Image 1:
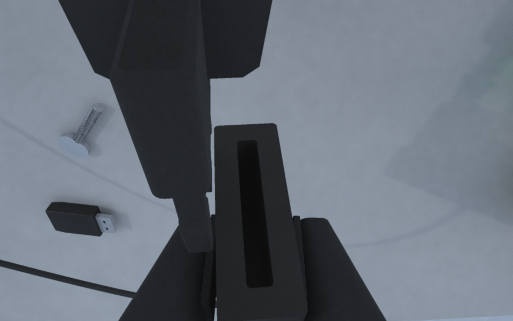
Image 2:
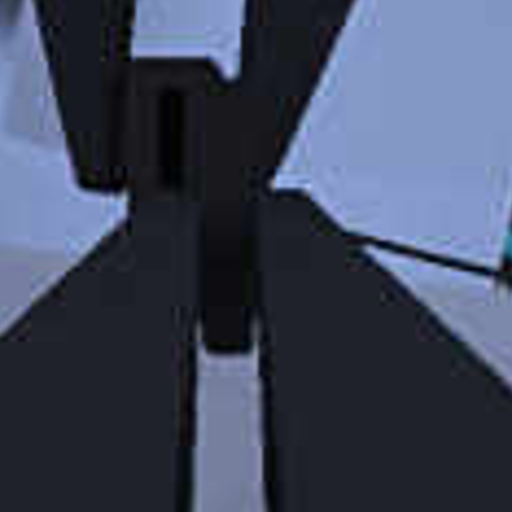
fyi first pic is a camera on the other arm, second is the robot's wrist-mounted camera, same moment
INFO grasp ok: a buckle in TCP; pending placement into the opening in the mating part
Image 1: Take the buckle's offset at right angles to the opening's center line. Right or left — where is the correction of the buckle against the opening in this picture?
Right

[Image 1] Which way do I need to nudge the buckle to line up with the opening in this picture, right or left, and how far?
Right, 10.4 mm

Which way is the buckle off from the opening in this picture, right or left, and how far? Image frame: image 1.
Left, 10.4 mm

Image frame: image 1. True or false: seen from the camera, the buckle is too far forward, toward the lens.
False

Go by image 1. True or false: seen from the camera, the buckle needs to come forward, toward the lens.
True
